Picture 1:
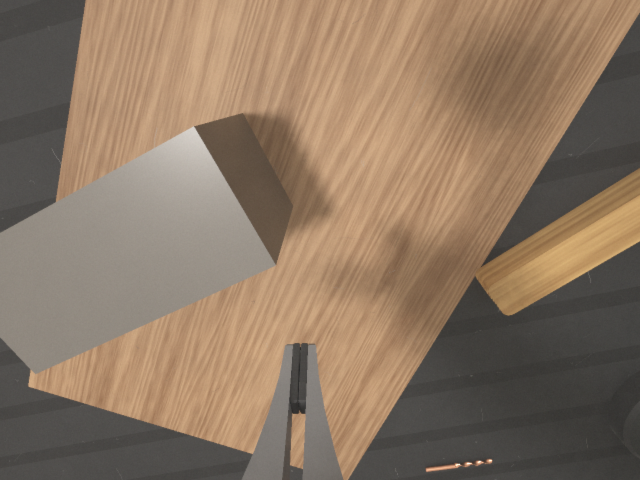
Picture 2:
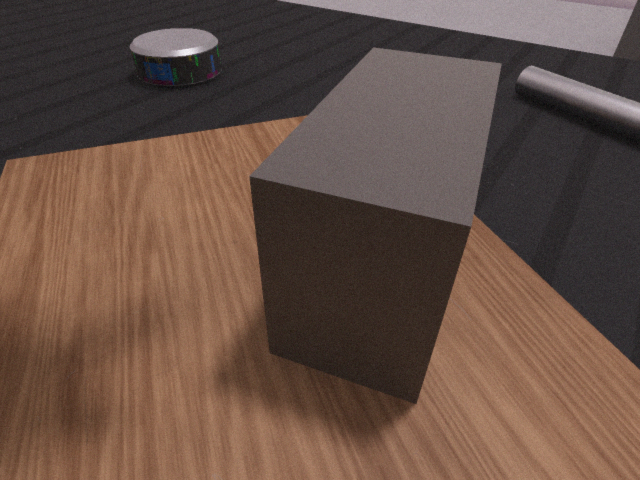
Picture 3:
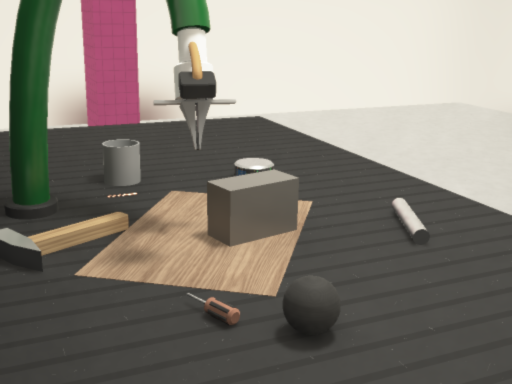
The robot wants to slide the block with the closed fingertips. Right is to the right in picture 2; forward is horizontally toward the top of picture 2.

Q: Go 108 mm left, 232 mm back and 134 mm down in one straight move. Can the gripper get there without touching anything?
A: No.
